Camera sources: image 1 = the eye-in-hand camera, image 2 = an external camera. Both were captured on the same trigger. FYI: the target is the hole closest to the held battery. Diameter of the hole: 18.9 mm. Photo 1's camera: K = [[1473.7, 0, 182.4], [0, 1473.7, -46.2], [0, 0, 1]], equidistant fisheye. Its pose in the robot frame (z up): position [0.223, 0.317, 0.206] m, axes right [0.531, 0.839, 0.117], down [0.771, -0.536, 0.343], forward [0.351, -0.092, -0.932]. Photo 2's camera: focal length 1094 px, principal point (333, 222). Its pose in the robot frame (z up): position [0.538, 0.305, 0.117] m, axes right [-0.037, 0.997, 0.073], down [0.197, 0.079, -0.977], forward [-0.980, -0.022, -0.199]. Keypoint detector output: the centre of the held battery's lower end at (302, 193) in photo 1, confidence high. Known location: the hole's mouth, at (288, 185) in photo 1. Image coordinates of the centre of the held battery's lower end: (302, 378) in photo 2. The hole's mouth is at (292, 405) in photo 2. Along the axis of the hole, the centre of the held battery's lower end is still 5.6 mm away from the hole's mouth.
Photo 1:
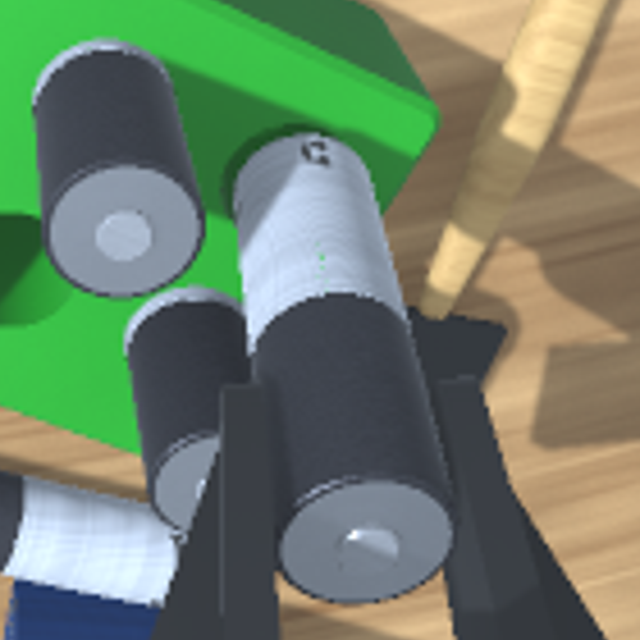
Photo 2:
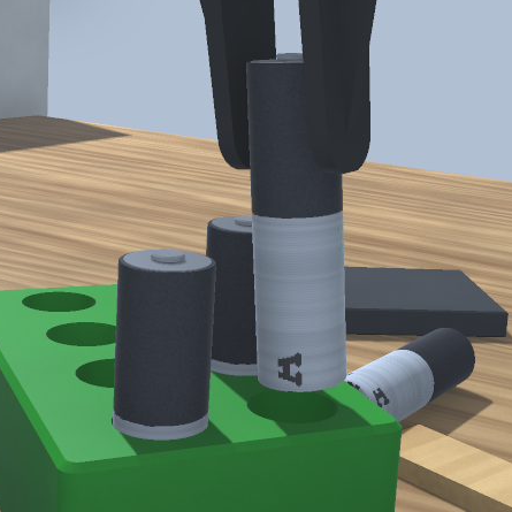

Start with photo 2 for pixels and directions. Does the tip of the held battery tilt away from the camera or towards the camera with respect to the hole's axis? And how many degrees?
Towards, 1°

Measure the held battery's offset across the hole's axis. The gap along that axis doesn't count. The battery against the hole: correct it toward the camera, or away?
toward the camera

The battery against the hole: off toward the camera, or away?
away

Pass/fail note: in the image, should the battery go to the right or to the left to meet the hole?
To the left

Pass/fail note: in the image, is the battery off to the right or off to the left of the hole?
Off to the right

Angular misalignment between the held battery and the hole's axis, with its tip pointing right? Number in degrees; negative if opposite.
5
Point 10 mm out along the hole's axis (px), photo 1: (302, 222)
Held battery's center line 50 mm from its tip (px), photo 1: (348, 443)
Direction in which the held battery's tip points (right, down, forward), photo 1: [-0.03, -0.38, 0.92]
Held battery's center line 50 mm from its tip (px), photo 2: (295, 136)
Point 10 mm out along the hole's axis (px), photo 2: (295, 359)
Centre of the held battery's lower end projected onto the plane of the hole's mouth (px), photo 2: (300, 404)
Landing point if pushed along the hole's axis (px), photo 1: (294, 173)

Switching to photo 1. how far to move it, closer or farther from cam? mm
farther, 1.5 mm
